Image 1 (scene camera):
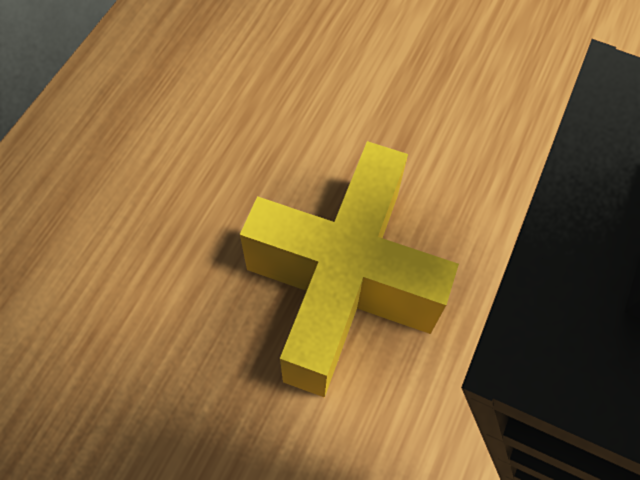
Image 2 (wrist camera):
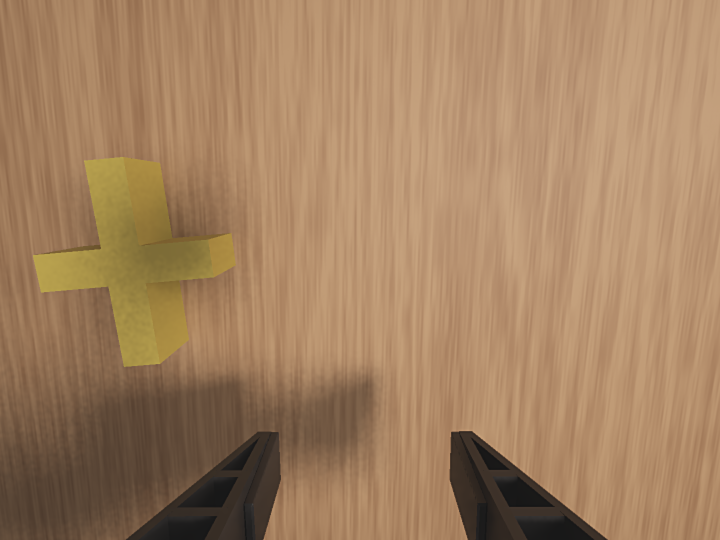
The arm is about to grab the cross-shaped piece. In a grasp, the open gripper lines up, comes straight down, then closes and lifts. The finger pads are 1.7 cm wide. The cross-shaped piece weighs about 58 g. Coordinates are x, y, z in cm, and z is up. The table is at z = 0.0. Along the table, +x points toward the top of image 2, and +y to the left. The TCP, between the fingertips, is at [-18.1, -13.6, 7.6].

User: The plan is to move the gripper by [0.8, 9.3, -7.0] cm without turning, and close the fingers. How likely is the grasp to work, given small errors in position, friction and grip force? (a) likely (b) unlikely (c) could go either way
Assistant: a

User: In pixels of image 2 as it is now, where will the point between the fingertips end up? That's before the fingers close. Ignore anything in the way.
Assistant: [166, 349]

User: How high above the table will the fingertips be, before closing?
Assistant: 0.6 cm

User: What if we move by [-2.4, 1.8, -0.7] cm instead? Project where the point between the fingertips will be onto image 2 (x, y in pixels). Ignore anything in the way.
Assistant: [310, 507]

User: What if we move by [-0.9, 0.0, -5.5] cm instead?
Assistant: [364, 399]
